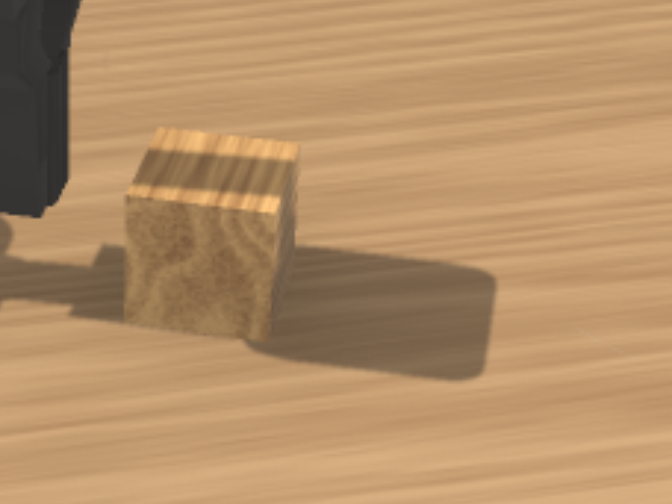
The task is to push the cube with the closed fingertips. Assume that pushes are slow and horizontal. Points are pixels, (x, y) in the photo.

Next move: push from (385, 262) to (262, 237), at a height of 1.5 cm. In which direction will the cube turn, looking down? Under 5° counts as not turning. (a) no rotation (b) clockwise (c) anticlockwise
a
